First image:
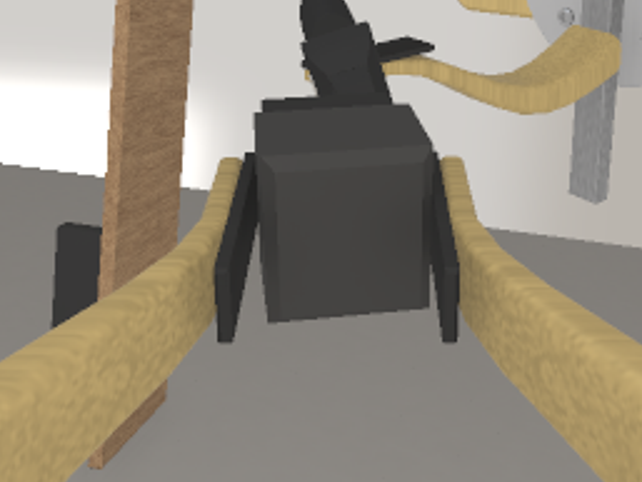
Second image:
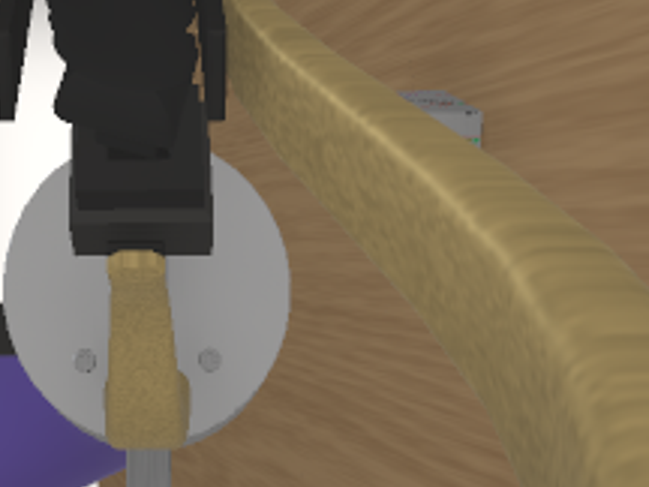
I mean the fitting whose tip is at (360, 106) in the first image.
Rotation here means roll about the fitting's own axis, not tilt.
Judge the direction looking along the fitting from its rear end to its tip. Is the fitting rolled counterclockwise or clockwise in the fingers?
clockwise

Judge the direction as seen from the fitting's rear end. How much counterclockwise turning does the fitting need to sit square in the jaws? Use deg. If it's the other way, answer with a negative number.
16
